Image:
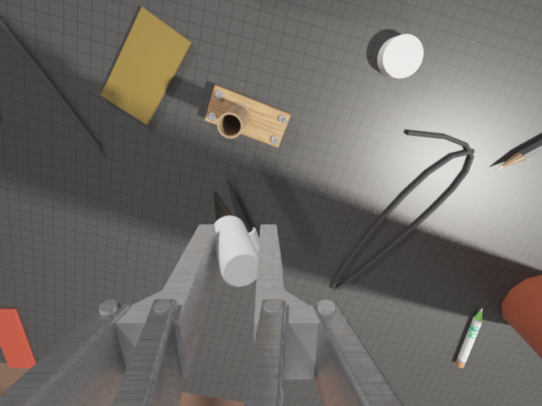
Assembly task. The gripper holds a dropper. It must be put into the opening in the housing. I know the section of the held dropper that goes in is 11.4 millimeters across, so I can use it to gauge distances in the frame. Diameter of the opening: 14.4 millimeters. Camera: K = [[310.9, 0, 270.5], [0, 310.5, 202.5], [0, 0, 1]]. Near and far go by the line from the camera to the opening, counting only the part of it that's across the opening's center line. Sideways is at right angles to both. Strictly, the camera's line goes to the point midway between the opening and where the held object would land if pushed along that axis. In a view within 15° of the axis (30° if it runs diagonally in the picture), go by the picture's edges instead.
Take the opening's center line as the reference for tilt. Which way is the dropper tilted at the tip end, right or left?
Left
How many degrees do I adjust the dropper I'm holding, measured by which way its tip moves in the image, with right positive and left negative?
14°
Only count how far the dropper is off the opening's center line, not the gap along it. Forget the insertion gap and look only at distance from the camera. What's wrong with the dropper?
Too far from the camera.
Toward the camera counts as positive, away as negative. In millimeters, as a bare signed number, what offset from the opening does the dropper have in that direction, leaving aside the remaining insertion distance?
-39
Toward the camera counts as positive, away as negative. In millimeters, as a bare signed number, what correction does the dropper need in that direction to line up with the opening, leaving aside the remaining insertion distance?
39
